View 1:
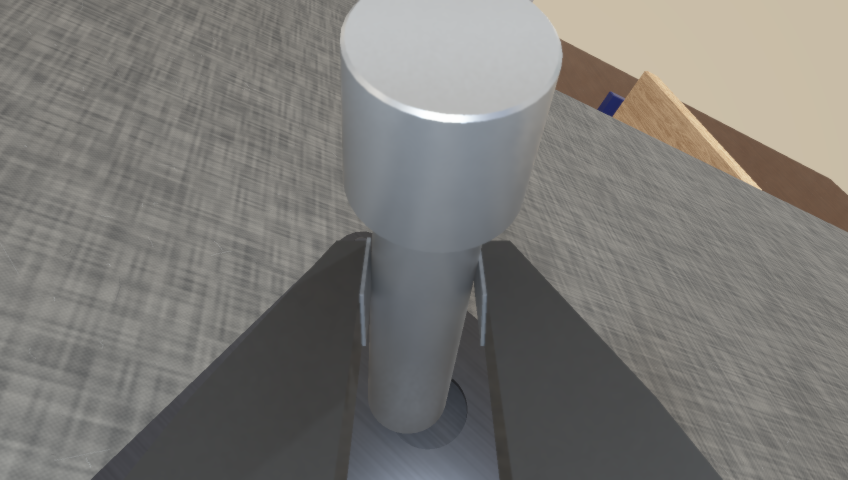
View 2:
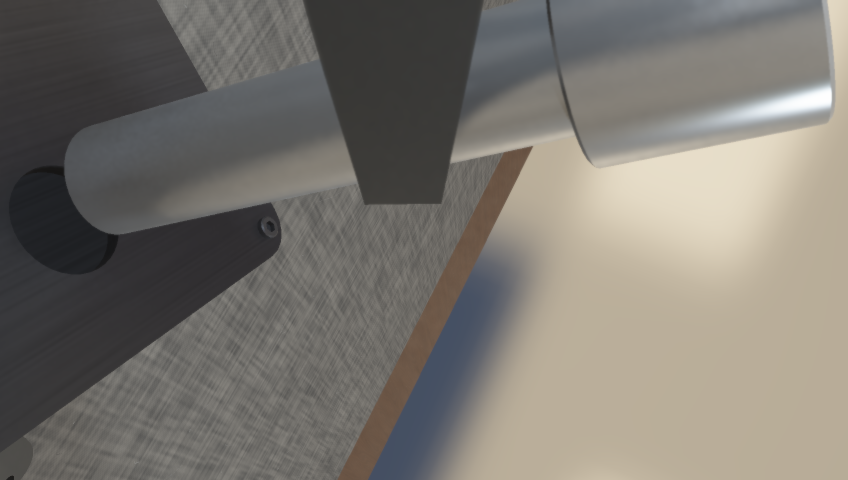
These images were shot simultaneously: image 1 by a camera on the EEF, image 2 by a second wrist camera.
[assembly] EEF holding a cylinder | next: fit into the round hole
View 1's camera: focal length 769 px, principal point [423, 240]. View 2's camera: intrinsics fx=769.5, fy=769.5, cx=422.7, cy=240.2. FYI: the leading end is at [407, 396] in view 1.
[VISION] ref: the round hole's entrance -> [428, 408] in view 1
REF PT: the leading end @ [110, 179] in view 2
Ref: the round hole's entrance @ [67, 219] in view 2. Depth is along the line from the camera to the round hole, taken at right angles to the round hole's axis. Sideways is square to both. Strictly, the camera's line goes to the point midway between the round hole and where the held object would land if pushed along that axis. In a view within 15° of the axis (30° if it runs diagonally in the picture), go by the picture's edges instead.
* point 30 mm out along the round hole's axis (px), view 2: [186, 149]
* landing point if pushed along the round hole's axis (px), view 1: [407, 403]
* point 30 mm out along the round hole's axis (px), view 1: [429, 379]
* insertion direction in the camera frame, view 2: [-0.80, 0.31, 0.52]
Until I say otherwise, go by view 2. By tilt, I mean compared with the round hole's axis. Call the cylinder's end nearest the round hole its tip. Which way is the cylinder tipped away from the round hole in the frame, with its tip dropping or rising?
rising
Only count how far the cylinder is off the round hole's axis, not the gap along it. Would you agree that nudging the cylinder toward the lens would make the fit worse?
No
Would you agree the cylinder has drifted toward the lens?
No
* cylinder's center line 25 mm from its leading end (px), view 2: [238, 147]
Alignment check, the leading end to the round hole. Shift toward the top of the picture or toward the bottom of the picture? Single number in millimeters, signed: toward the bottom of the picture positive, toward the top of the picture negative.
1.9
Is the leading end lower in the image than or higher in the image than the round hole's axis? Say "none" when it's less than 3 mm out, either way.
none
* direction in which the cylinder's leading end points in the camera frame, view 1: [-0.07, 0.58, 0.81]
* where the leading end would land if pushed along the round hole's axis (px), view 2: [80, 197]
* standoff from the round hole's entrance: 8.3 mm
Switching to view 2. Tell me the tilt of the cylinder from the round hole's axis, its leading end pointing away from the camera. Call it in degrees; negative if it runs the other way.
-5
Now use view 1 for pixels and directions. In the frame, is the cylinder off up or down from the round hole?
up
